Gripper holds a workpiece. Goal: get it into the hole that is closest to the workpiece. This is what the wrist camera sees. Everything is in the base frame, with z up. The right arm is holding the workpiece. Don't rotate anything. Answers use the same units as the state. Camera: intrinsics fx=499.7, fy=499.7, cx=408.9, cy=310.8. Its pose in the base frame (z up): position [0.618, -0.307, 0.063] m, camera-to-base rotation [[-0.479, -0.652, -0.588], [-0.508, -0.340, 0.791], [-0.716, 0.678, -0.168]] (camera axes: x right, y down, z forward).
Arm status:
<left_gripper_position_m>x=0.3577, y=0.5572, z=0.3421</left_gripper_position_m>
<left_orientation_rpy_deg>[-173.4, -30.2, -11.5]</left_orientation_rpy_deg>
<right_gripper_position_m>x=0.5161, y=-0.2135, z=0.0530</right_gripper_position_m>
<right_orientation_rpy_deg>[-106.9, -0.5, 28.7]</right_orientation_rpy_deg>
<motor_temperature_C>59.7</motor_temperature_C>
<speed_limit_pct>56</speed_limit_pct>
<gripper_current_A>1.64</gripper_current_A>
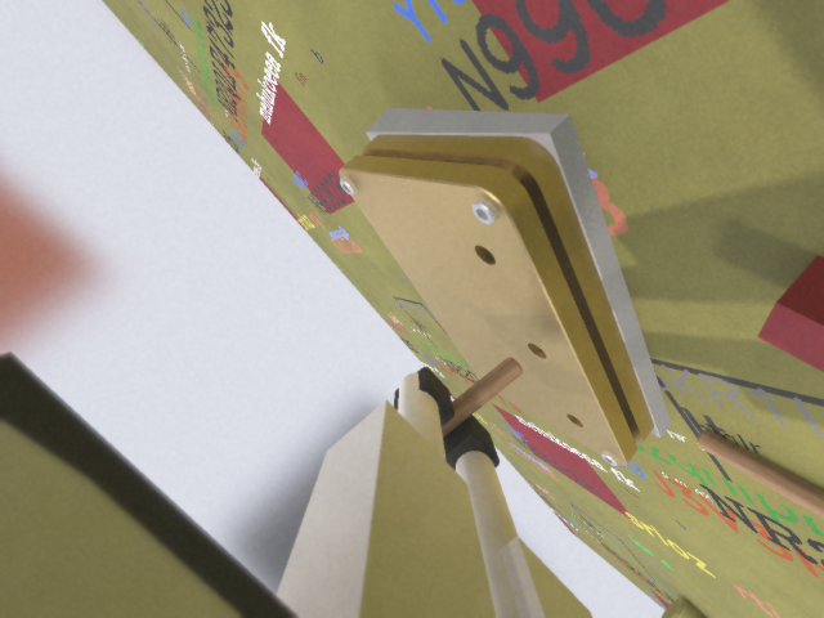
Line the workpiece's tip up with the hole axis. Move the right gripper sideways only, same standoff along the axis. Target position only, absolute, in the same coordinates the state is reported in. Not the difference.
x=0.5125, y=-0.2129, z=0.0530
